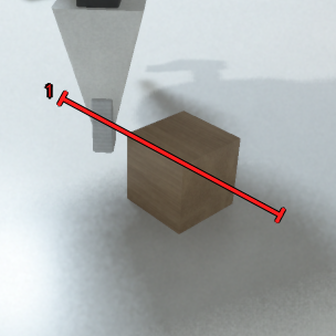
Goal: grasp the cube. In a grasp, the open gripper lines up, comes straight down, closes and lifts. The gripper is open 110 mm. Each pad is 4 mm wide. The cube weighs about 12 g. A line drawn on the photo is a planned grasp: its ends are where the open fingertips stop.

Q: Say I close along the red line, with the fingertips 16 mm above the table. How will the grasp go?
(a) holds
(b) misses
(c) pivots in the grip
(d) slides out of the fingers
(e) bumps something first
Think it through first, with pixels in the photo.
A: Open fingertips: (62, 98) and (280, 215)
Way in: clear.
The fingers overlap it by 11 mm from their tips.
Width at the pads: 26 mm
Once gripped, the pads press on it head-on.
Weight: about 12 g
Center of mass: (181, 169), 0 mm horizontally from the middle of where it's gripped
The pads can hold that.
Answer: a
